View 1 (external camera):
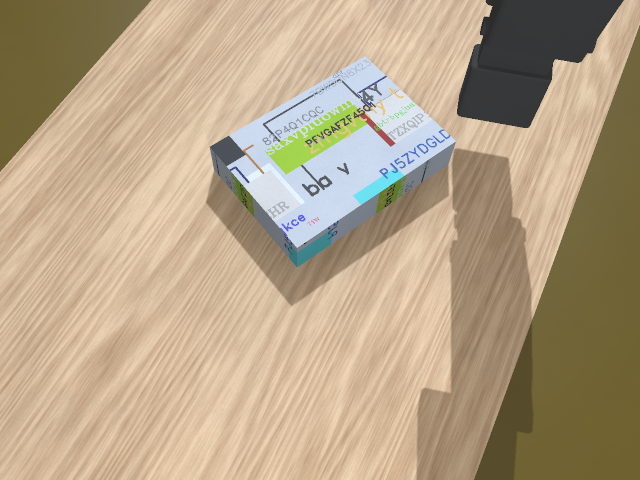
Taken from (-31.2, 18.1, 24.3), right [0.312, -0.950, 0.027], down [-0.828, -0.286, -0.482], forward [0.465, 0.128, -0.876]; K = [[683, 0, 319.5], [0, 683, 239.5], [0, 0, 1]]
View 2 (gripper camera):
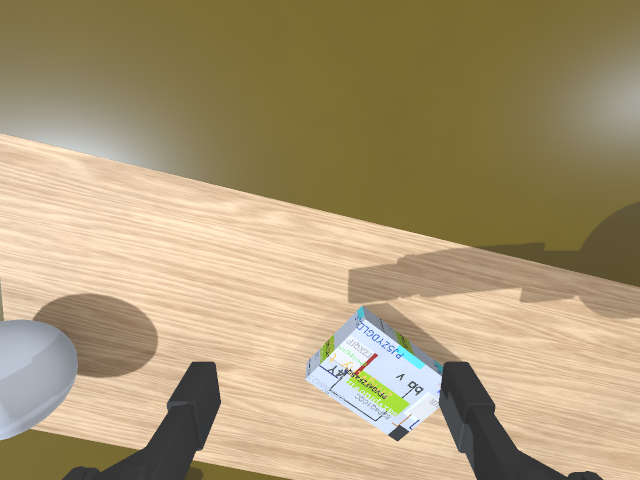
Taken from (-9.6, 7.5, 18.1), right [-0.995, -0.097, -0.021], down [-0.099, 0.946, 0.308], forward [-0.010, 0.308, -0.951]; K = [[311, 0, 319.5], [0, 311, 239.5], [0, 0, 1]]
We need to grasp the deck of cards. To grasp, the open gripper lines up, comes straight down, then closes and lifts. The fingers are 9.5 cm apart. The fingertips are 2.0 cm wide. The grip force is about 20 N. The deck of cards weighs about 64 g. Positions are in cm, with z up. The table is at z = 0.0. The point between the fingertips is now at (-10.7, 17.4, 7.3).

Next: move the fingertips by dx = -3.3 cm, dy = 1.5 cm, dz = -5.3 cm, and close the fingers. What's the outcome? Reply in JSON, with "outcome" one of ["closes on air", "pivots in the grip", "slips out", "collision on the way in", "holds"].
{"outcome": "closes on air"}

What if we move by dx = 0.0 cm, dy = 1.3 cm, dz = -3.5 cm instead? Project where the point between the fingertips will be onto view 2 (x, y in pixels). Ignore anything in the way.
(325, 355)

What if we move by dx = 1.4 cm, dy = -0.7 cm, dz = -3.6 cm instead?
(304, 319)

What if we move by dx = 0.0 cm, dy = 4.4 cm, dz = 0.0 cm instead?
(318, 458)
